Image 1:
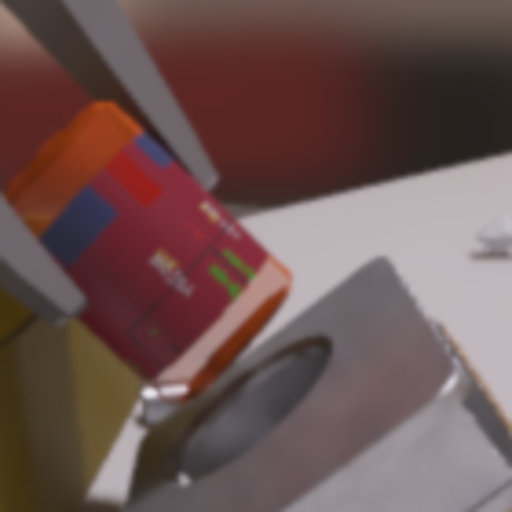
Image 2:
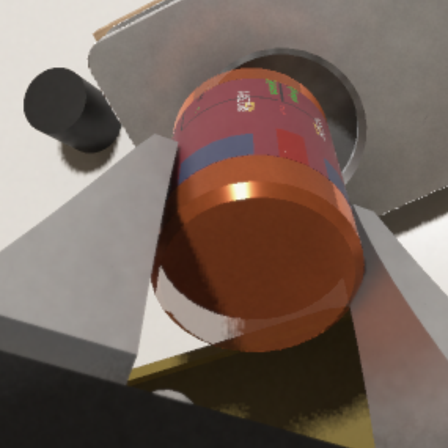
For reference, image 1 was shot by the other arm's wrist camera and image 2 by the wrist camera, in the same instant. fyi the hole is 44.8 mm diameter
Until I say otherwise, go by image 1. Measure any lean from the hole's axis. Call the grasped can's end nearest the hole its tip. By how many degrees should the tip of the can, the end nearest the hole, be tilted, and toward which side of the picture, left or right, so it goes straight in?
7° to the left
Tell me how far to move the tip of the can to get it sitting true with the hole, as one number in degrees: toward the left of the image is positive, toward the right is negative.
7°
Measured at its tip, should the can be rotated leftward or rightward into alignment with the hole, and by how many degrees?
Leftward, 7°
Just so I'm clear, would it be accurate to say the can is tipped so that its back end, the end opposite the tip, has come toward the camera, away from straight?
No
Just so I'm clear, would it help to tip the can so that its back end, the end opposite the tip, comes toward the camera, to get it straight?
Yes
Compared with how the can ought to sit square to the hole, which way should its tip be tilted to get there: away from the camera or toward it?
Away from the camera
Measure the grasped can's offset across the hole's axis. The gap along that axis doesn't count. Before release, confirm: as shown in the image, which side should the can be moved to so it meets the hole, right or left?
Left
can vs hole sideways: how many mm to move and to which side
7 mm, left
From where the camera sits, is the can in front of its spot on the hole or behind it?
behind
